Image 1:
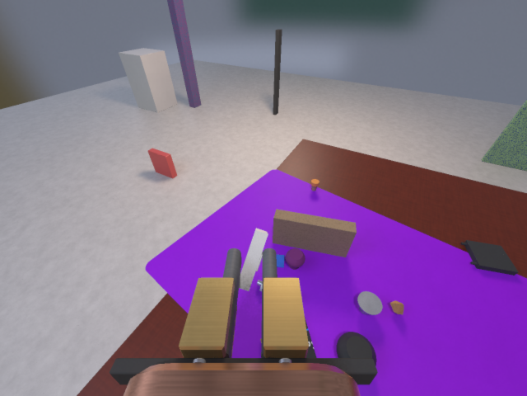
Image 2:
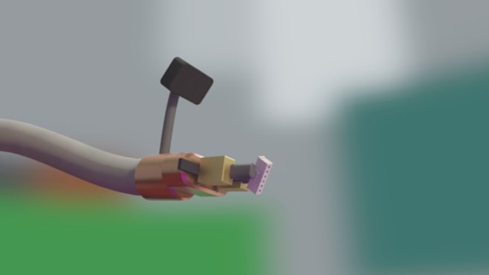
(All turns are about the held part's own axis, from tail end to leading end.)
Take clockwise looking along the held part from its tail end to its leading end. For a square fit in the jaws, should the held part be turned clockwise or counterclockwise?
Counterclockwise
